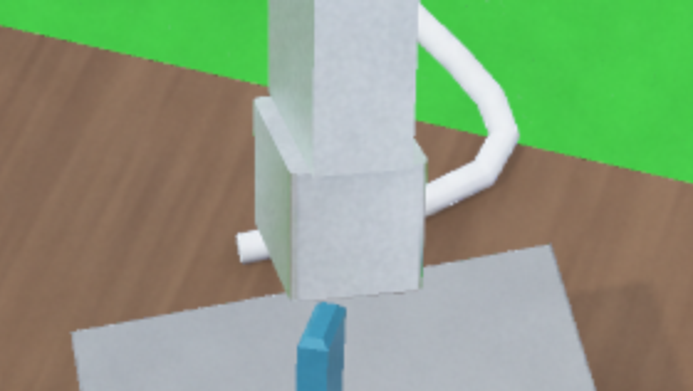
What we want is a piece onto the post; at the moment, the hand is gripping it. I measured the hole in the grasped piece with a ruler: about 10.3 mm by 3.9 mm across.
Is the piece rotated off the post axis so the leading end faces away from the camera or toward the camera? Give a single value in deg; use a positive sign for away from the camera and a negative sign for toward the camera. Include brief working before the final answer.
If it were straight, the piece would be seen about 61° from end-on
It's seen about 64° from end-on
Its tail end leans 64 - 61 = 3° away from the camera, so its leading end points toward the camera
So: -3
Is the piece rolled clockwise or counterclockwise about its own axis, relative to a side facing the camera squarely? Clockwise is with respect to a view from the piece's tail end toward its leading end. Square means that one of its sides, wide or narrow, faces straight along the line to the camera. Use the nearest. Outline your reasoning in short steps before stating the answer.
Across its leading end, its midline runs from (271, 261) to (400, 249)
Square to the camera, that would run from (269, 254) to (402, 256)
So it's rolled about 13° counterclockwise
So: Counterclockwise
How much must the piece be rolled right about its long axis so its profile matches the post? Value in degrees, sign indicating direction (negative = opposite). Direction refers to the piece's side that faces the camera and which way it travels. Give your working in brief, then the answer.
Across its leading end, its midline runs from (271, 261) to (400, 249)
Matched to the post, that would run from (271, 248) to (401, 262)
So it's rolled about 25° right
So: -25
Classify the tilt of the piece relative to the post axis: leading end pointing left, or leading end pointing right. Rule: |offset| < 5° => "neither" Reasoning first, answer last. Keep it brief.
Leading end at (336, 255)
20 mm back along its center line: (338, 86)
If it were straight, that would be at (343, 89)
The difference has a component of 4.7 px left
At about 9.32 px/mm, that's 4.7 / 9.32 = 0.5 mm
Its tail end leans asin(0.5 / 20) = 1° that way, so its leading end points right
So: neither
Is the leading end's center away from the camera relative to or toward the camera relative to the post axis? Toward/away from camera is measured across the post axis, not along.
Toward
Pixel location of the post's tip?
(322, 320)
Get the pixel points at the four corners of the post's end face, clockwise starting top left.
(322, 301), (337, 304), (322, 339), (306, 336)
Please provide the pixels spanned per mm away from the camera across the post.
4.4
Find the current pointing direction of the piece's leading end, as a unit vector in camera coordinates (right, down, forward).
[0.00, 0.82, 0.58]
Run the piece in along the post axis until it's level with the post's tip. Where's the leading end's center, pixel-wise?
(333, 329)
